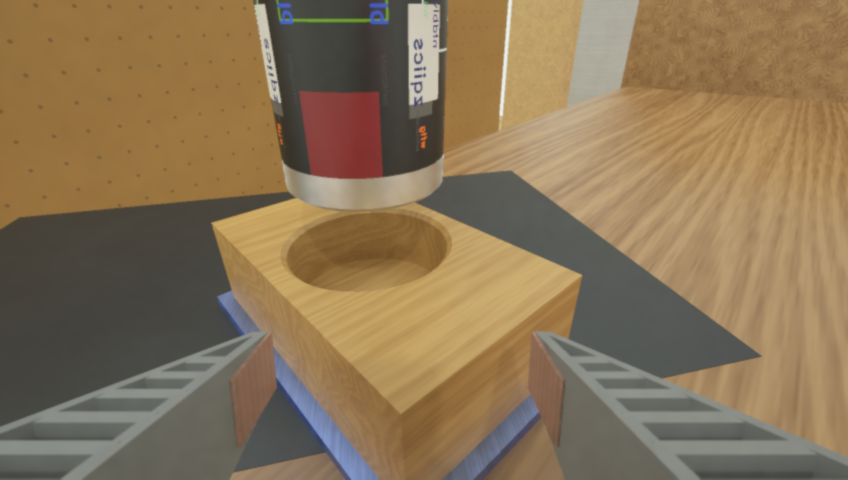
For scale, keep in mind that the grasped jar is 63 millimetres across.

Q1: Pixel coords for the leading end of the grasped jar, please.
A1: x=366, y=181
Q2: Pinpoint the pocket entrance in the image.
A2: x=367, y=241
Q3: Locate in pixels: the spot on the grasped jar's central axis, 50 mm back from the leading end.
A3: x=357, y=47
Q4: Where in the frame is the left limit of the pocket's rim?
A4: x=286, y=248
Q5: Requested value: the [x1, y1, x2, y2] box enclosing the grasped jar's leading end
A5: [292, 158, 437, 212]
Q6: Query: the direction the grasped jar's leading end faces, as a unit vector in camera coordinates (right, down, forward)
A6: [0.00, 0.87, 0.49]
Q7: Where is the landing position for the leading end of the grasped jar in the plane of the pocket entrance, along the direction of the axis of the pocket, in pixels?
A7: x=371, y=235
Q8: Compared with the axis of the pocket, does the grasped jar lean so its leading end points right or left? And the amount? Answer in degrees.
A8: left, 0.9°
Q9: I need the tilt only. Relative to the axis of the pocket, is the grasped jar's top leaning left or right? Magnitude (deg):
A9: right, 0.9°
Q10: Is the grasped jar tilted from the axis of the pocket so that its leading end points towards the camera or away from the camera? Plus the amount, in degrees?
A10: away, 1.0°
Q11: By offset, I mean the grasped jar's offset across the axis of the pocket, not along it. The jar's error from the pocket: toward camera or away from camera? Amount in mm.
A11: Away from camera, 5.8 mm.
